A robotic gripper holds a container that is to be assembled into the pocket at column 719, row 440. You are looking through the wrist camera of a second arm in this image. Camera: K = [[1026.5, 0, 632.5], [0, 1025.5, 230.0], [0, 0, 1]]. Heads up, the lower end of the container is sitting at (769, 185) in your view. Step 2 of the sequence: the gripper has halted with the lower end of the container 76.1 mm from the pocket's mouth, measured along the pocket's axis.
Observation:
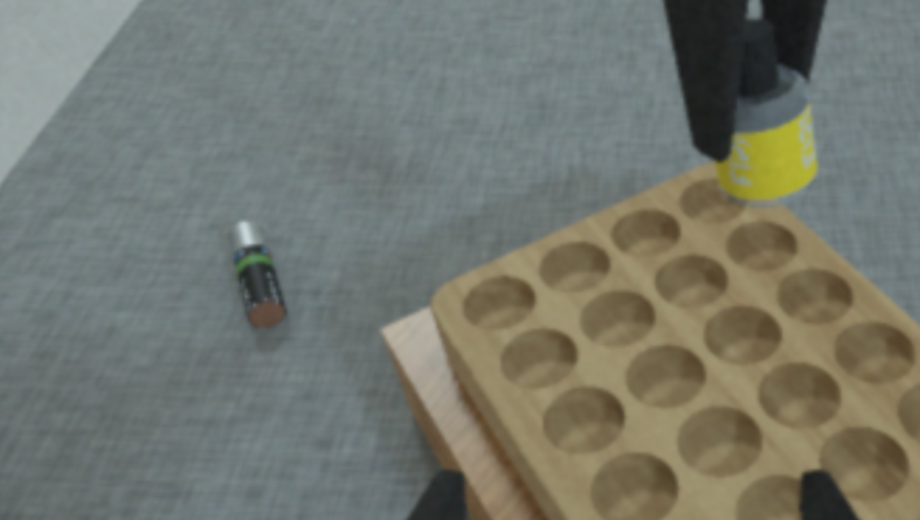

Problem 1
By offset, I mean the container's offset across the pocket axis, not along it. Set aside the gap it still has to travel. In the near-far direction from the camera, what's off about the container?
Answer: It's too far from the camera.
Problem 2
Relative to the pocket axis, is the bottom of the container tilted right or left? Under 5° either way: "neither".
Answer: right
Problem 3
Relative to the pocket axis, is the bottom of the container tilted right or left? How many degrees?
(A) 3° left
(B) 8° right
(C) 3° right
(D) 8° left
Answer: B
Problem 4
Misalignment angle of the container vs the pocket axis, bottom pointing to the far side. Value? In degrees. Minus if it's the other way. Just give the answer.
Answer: -7
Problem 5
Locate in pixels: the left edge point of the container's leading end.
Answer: (729, 189)
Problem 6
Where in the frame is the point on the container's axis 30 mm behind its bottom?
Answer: (749, 62)
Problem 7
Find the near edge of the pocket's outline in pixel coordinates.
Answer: (719, 477)
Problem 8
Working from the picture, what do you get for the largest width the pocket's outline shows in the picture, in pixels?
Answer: 86 px
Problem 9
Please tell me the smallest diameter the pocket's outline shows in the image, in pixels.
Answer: 71 px
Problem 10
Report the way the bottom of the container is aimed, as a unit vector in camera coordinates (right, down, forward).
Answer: [0.21, 0.79, 0.58]
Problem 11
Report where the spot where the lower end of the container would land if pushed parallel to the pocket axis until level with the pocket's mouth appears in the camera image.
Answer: (764, 400)
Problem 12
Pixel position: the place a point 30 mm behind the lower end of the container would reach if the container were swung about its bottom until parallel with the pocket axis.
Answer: (771, 69)
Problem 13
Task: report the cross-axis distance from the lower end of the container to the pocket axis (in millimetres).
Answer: 18 mm
